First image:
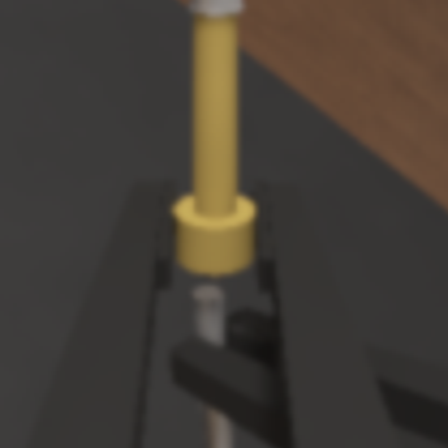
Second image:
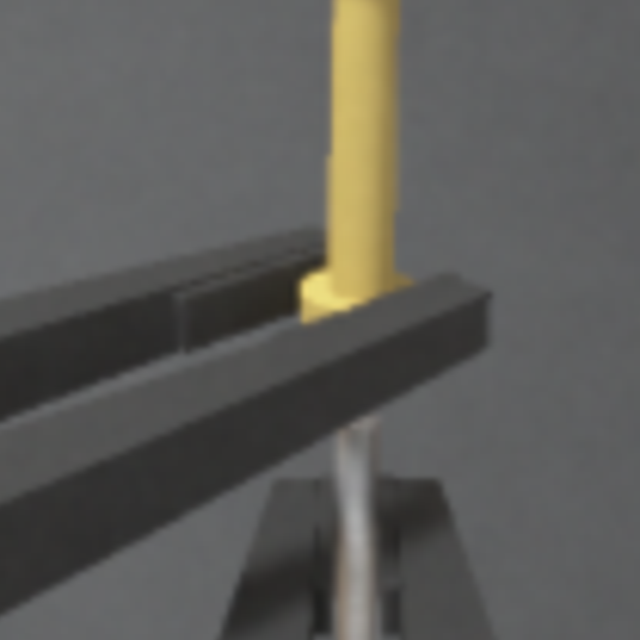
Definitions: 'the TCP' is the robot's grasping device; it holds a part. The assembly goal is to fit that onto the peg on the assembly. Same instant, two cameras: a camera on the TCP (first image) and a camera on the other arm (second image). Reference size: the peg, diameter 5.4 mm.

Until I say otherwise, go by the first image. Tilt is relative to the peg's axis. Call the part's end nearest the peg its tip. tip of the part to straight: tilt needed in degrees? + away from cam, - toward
-2°
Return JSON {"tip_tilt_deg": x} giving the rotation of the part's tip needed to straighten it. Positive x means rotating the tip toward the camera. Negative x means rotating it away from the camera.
{"tip_tilt_deg": 2}
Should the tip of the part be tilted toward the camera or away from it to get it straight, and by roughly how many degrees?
Toward the camera, 2°
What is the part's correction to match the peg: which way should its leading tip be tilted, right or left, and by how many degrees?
Right, 3 degrees
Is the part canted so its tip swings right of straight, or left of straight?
Left
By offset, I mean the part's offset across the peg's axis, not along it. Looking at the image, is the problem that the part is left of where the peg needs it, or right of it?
It's right of it.
